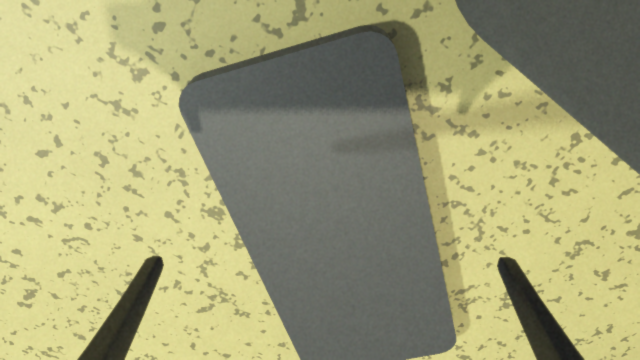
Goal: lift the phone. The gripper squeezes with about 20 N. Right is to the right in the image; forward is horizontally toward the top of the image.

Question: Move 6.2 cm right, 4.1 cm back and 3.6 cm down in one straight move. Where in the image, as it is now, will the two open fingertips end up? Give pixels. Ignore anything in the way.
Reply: (377, 282) and (612, 283)

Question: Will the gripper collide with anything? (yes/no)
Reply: no
